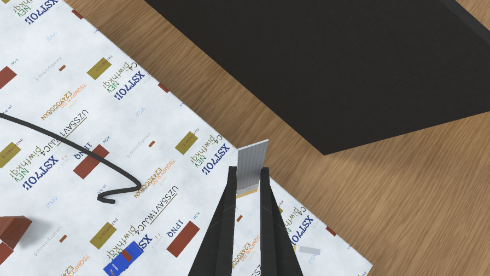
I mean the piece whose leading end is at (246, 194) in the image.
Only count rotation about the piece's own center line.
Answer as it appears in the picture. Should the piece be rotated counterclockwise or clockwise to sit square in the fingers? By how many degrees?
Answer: 22° clockwise
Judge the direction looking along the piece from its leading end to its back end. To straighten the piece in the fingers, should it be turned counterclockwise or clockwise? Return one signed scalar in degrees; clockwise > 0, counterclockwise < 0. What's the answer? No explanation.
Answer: -22
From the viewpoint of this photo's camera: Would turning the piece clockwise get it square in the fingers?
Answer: yes
